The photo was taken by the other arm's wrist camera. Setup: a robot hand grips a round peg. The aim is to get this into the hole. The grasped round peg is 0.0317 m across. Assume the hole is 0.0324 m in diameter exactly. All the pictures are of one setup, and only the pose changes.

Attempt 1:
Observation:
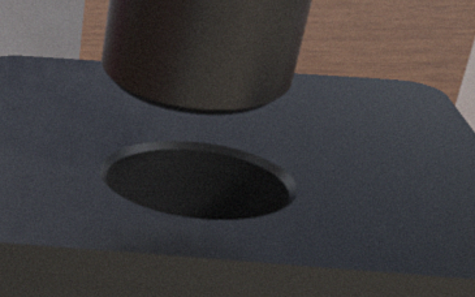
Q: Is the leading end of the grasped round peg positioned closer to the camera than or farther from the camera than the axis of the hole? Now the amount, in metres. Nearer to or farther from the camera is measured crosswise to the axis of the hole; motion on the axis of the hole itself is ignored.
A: closer, 0.0016 m
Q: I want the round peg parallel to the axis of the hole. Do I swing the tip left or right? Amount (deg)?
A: right, 1°
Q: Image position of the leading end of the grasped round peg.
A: (194, 78)
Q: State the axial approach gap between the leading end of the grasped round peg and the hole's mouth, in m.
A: 0.0182 m

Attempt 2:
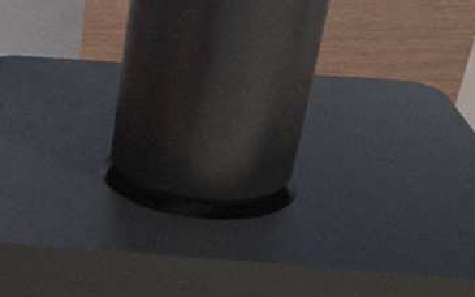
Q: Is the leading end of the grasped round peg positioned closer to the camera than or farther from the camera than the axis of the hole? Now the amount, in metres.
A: 0.0000 m
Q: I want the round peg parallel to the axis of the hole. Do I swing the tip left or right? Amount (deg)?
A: 0°
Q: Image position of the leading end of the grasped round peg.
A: (198, 171)
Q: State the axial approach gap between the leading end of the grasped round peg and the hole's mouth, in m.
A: 0.0013 m

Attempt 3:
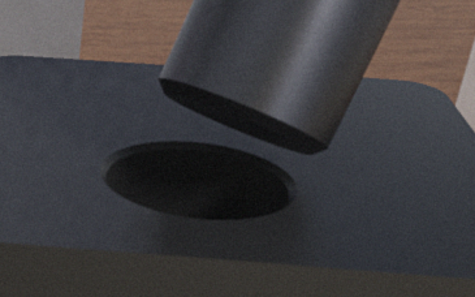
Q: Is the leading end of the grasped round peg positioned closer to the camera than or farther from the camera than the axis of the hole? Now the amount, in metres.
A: farther, 0.0034 m
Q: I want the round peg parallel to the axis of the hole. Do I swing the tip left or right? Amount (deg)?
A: right, 15°
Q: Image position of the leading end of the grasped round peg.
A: (237, 123)
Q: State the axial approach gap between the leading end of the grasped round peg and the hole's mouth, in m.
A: 0.0095 m

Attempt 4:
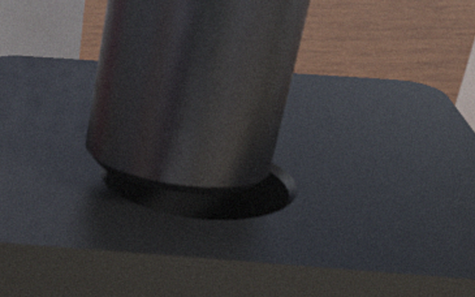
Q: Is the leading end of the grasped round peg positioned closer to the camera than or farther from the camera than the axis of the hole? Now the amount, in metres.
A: closer, 0.0053 m
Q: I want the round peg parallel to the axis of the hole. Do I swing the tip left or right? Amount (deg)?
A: right, 2°
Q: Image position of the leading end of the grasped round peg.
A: (174, 165)
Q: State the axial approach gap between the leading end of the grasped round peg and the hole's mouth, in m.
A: 0.0039 m

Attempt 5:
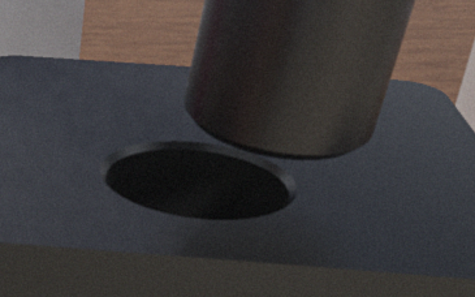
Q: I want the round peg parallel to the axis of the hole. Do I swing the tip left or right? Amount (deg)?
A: right, 3°
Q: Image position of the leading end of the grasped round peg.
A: (274, 124)
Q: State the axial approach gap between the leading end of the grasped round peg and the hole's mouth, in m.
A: 0.0114 m

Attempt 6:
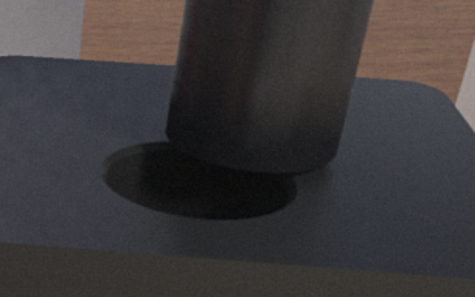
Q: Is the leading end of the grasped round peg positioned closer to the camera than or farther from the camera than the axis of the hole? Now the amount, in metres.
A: farther, 0.0170 m
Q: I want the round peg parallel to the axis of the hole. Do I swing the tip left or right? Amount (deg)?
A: 0°
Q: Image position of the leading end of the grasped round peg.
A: (248, 148)
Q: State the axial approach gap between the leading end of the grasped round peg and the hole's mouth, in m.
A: 0.0002 m

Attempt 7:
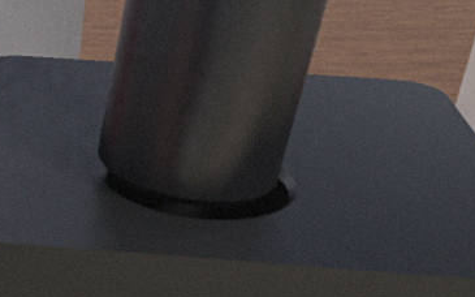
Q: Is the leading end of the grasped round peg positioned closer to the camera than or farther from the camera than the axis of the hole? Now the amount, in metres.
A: closer, 0.0011 m
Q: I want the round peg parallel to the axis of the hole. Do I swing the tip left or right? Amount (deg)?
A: right, 3°
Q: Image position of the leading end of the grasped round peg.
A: (184, 173)
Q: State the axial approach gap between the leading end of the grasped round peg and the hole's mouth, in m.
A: 0.0010 m

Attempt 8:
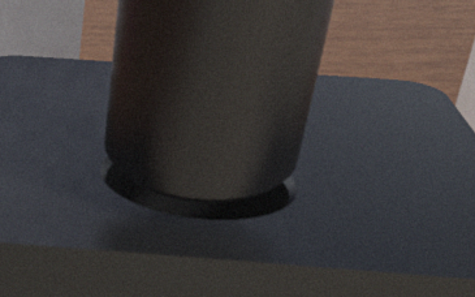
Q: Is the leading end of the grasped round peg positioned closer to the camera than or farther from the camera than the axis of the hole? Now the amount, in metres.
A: closer, 0.0100 m
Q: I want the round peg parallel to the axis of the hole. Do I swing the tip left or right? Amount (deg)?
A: 0°
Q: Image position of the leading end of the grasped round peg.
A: (198, 156)
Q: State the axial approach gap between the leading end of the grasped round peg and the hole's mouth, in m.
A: 0.0079 m
